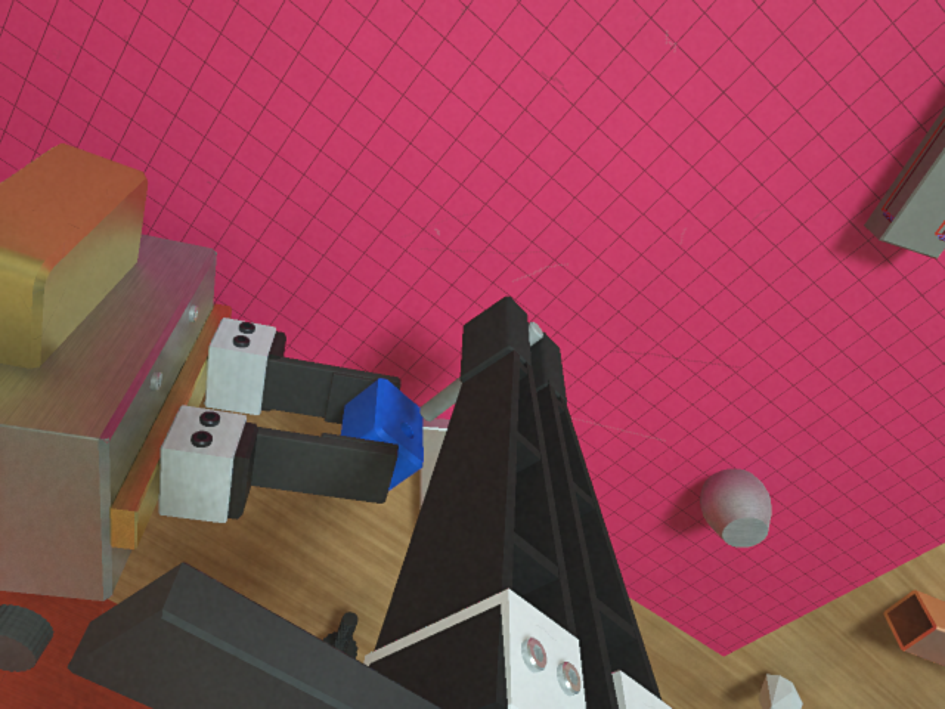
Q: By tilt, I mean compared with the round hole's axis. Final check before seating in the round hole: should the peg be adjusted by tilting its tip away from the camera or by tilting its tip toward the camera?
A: It should be adjusted by tilting its tip 4° toward the camera.
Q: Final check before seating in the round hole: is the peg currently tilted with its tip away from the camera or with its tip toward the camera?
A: It is tilted with its tip 4° away from the camera.
